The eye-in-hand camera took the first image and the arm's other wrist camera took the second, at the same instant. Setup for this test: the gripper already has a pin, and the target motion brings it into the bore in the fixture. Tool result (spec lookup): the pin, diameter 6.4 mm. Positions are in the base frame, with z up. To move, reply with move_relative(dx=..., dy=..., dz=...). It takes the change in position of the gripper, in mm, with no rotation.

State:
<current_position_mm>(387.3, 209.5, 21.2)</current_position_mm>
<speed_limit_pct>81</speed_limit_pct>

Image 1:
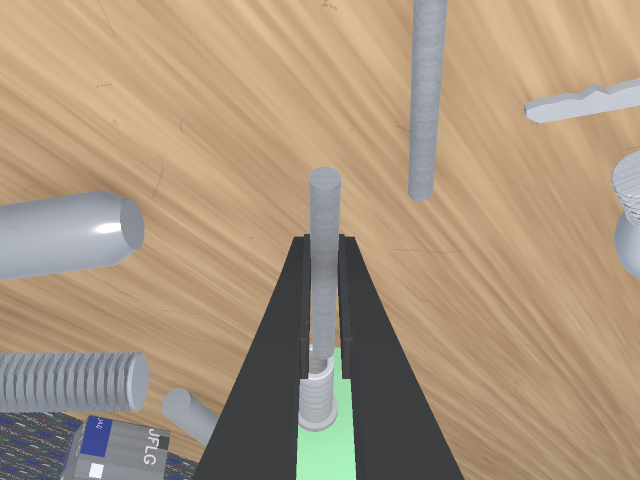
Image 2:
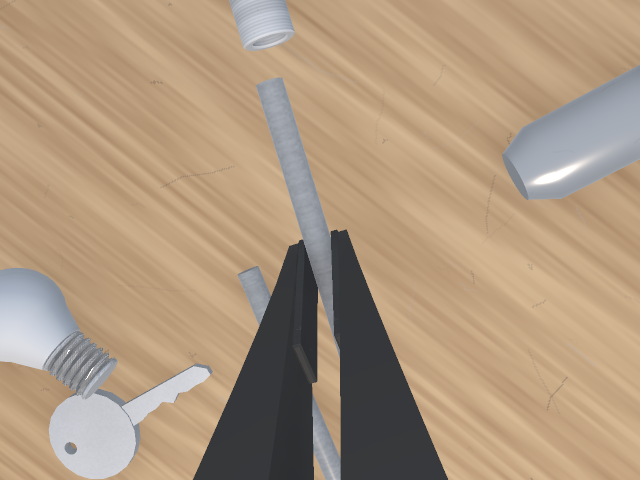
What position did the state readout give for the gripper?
(387.3, 209.5, 21.2)
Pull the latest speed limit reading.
81%
